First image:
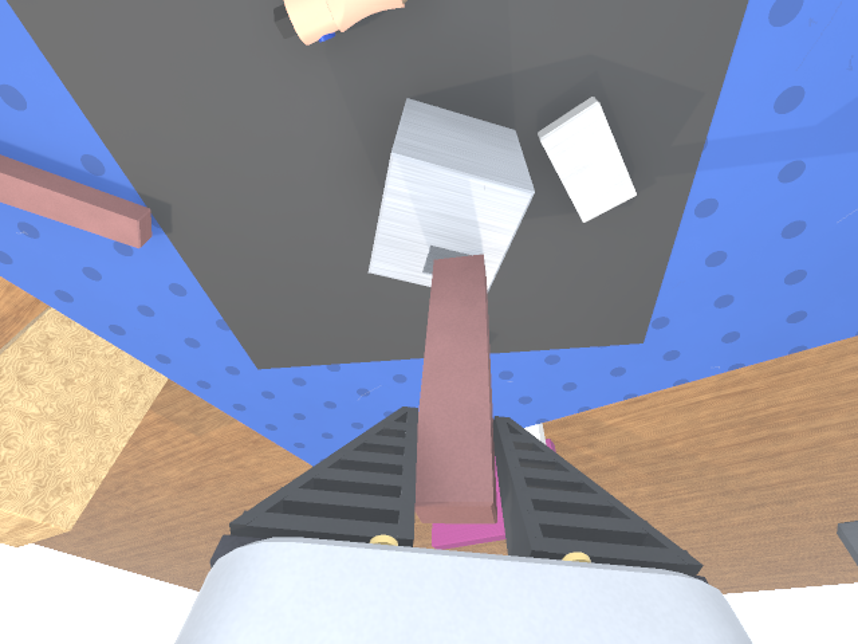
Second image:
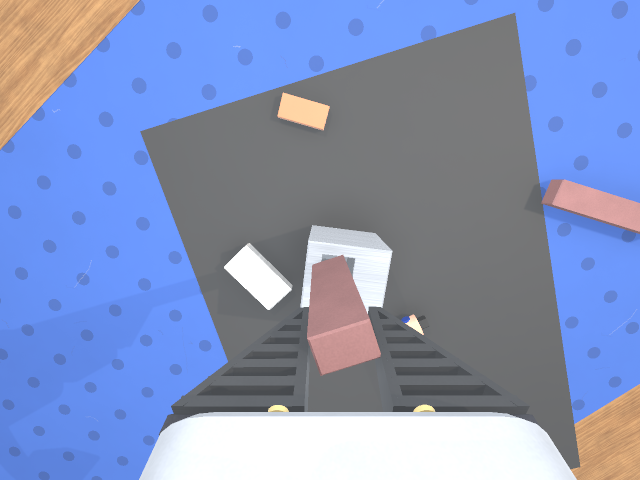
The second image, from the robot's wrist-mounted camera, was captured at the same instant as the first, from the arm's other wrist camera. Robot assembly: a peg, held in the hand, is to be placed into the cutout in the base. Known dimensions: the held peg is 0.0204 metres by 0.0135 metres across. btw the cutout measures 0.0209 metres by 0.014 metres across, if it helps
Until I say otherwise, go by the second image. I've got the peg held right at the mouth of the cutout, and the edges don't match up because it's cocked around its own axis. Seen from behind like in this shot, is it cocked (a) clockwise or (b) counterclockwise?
b

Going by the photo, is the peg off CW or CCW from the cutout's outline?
It's off 25° CCW.

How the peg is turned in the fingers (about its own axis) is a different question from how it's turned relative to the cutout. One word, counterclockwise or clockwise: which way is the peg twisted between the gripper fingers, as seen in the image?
counterclockwise

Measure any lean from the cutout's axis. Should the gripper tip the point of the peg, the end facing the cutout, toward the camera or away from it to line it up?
Toward the camera

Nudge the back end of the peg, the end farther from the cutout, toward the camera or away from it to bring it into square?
Away from it

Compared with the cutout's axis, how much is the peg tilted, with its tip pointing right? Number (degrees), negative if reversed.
-1
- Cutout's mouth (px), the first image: (450, 265)
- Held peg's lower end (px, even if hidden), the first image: (460, 268)
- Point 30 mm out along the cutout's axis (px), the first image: (450, 312)
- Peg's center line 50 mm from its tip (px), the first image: (458, 362)
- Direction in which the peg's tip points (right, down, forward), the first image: [0.07, -0.72, 0.69]
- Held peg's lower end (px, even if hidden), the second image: (330, 269)
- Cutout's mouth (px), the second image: (337, 267)
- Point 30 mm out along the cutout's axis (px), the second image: (339, 282)
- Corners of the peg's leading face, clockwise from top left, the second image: (313, 265), (342, 255), (348, 273), (319, 282)
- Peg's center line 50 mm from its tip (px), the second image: (335, 295)
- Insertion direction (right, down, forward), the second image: [0.01, -0.20, 0.98]
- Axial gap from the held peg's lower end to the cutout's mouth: 3 mm
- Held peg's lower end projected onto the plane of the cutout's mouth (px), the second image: (330, 268)
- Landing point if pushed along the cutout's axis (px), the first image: (460, 265)
